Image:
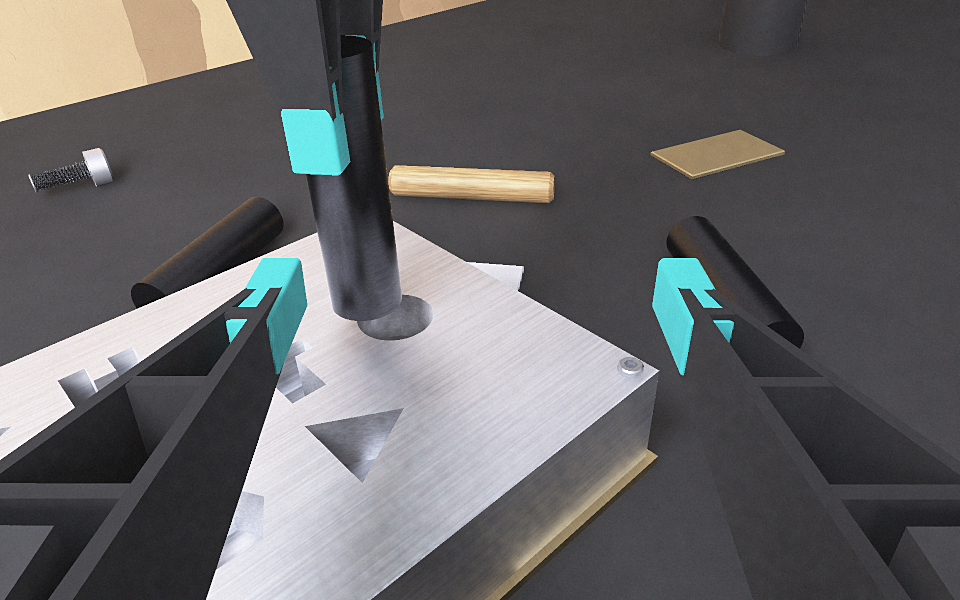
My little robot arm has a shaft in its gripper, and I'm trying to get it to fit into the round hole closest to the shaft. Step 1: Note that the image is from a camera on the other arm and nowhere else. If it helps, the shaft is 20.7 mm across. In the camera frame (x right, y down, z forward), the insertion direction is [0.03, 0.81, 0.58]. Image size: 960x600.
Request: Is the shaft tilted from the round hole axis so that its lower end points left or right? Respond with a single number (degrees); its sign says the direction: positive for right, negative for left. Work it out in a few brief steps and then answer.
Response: Lower end at (366,299)
30 mm back along its center line: (352,209)
If it were straight, that would be at (352,209)
The difference has a component of 0.0 px left
At about 3.77 px/mm, that's 0.0 / 3.77 = 0.0 mm
Its top leans asin(0.0 / 30) = 0° that way
Answer: 0
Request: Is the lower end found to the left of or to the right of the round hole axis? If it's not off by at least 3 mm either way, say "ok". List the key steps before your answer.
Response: Lower end at (366,299), round hole at (395,316)
Gap along the axis ≈ 7.5 mm
Pushed straight in, it lands at (370,320)
Its miss has a component of 25.5 px left
Scale that way ≈ 3.36 px/mm
Offset = 25.5 / 3.36 = 7.6 mm
Answer: Left
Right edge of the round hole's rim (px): (432,311)
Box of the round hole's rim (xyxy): [357, 294, 433, 340]
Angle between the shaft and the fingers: 0°
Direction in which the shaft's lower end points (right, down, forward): [0.03, 0.81, 0.58]
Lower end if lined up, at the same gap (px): (392,296)
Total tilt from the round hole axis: 0°
